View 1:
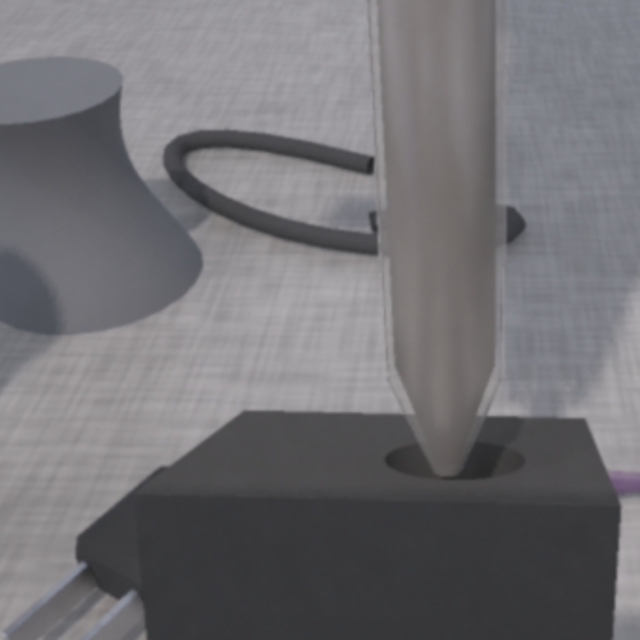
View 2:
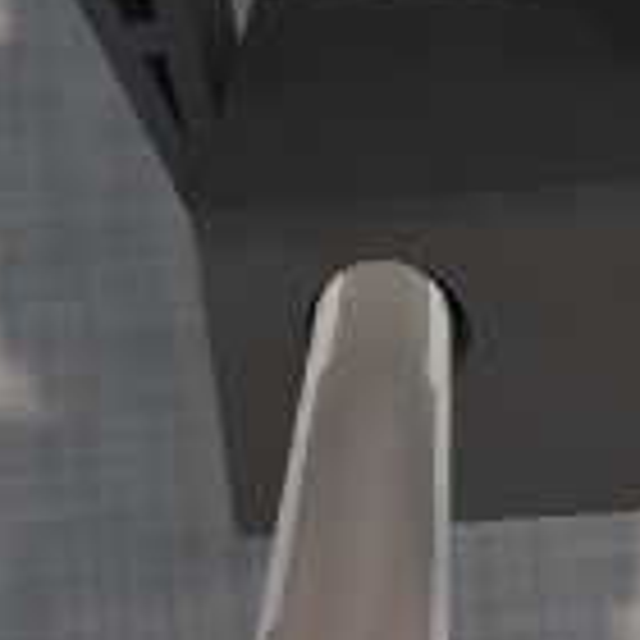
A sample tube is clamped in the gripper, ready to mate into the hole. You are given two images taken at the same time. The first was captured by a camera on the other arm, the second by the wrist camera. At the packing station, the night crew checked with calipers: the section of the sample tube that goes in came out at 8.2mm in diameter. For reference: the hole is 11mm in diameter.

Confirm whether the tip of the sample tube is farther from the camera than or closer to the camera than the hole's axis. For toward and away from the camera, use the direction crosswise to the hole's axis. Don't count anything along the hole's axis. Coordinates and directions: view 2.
closer
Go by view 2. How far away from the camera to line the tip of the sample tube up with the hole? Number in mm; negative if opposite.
4
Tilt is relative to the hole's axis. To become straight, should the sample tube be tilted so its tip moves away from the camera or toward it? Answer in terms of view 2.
It should be tilted so its tip moves toward the camera.
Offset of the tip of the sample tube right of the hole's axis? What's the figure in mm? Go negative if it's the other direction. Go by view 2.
0
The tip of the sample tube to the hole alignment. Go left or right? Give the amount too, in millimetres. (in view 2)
0 mm
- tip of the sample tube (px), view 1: [447, 470]
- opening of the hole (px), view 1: [455, 458]
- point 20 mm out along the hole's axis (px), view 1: [458, 191]
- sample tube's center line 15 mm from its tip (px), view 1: [442, 265]
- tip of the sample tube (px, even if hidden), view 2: [386, 283]
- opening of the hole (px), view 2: [386, 336]
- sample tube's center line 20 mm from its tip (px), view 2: [375, 405]
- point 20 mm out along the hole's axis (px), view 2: [372, 512]
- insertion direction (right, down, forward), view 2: [-0.03, -0.39, 0.92]
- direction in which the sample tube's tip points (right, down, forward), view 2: [-0.04, -0.25, 0.97]
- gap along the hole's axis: 0 mm
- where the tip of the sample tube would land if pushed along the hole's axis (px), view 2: [386, 280]
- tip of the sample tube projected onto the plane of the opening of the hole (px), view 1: [447, 474]
